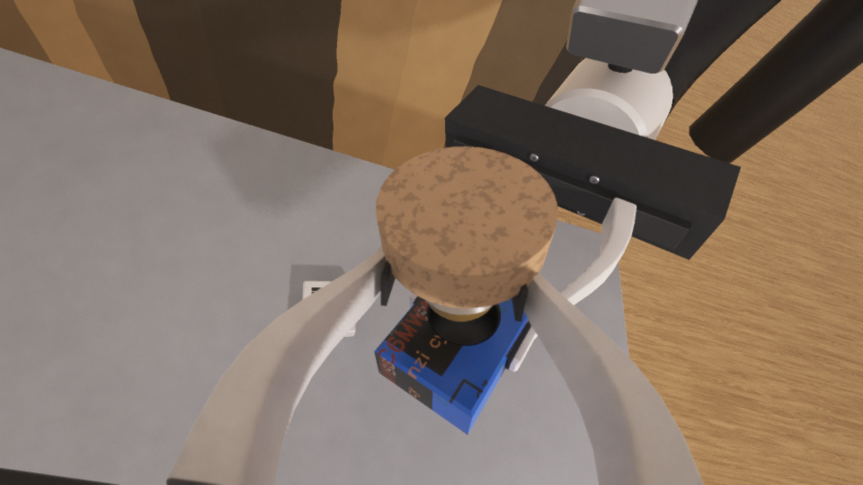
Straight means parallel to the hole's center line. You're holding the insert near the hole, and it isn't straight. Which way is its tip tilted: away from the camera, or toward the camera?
away
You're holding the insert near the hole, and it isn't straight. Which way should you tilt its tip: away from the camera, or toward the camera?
toward
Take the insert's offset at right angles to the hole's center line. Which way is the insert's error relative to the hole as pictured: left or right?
Left
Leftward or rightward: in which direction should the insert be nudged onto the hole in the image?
Rightward
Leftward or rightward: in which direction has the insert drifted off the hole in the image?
Leftward
